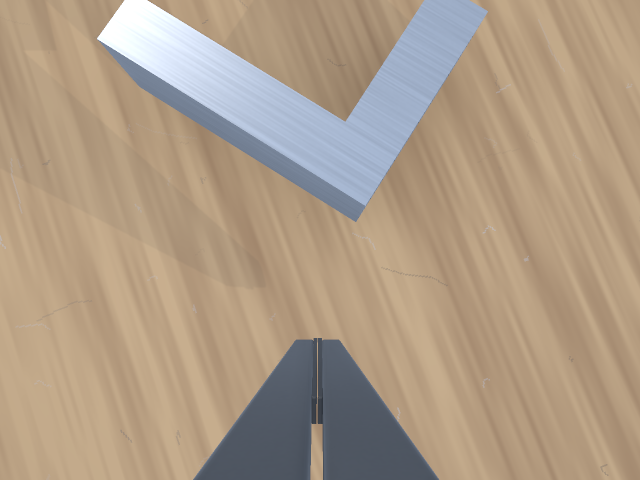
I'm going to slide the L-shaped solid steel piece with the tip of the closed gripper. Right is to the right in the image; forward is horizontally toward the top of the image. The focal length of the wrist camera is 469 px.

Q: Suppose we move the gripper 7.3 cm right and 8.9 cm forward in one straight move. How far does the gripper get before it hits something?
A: All the way

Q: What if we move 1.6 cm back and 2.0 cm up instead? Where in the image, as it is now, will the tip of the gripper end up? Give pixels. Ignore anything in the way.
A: [317, 439]

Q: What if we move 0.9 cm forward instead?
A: [317, 312]

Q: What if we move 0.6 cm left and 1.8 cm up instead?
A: [291, 358]
